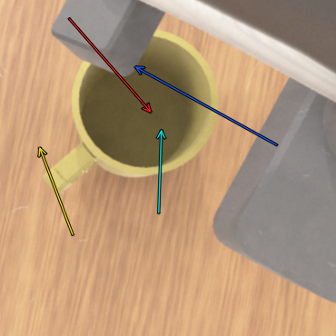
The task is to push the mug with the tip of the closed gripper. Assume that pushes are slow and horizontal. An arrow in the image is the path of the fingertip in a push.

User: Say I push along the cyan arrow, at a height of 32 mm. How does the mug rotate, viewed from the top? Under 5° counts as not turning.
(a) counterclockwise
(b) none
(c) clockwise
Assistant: a

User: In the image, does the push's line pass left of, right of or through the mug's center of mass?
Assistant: Right of it

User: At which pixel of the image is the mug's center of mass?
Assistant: (129, 119)

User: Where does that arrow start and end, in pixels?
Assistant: From (158, 213) to (161, 130)
